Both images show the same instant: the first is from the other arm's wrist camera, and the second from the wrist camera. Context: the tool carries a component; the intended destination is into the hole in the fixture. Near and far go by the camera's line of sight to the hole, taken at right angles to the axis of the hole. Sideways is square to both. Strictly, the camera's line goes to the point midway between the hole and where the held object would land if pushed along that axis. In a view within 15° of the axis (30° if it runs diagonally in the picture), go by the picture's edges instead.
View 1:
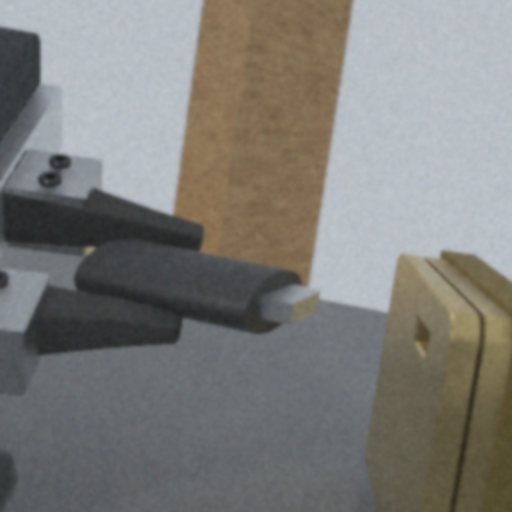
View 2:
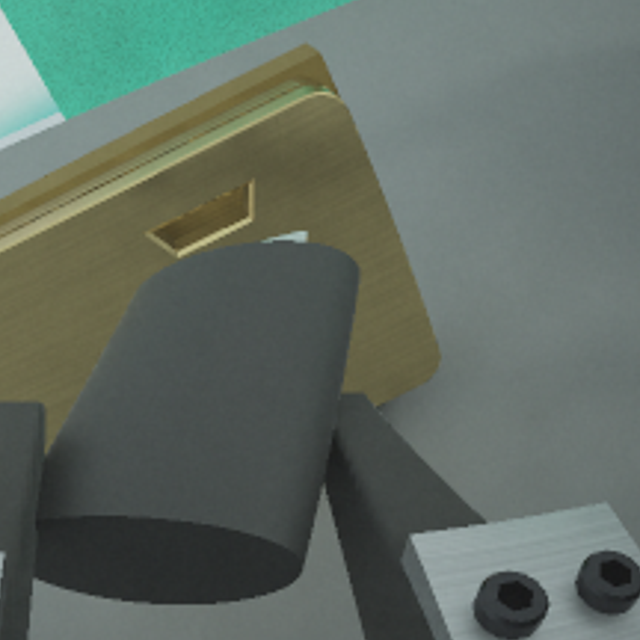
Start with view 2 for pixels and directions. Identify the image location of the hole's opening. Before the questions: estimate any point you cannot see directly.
(206, 223)

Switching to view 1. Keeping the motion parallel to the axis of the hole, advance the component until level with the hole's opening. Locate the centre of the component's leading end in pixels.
(428, 323)

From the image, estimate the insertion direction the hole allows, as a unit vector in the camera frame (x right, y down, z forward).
[0.97, 0.14, 0.22]

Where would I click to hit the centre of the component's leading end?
(305, 307)

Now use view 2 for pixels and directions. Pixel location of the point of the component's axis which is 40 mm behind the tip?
(152, 517)

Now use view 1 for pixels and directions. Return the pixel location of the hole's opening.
(421, 337)

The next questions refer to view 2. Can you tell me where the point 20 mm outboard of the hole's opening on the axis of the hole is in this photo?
(224, 279)

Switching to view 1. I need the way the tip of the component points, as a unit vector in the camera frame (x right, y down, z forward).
[0.97, 0.18, -0.19]

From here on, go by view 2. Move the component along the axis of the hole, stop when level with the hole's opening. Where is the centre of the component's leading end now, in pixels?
(222, 187)

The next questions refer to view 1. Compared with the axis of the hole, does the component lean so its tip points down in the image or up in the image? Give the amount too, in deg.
down, 5°

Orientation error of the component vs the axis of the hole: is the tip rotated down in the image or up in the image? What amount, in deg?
down, 5°

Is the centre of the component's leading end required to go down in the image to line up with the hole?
yes

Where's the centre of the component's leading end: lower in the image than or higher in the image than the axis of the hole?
higher

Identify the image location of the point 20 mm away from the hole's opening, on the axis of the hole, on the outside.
(332, 326)

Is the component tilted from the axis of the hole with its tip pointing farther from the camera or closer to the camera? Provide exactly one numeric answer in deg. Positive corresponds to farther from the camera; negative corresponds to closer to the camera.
-23

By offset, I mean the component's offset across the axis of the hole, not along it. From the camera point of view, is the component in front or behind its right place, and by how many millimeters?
In front, 5.7 mm

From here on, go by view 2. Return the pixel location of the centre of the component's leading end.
(251, 259)

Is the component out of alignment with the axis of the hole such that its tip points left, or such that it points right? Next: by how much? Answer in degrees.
right, 23°

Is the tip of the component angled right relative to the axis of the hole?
yes
